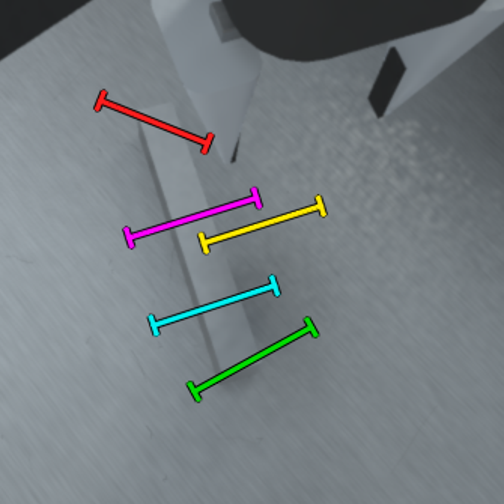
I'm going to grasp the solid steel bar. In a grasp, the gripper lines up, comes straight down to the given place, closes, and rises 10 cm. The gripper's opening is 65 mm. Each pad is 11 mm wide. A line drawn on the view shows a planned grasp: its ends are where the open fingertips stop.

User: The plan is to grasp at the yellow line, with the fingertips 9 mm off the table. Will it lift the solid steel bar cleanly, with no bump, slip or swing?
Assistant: No.
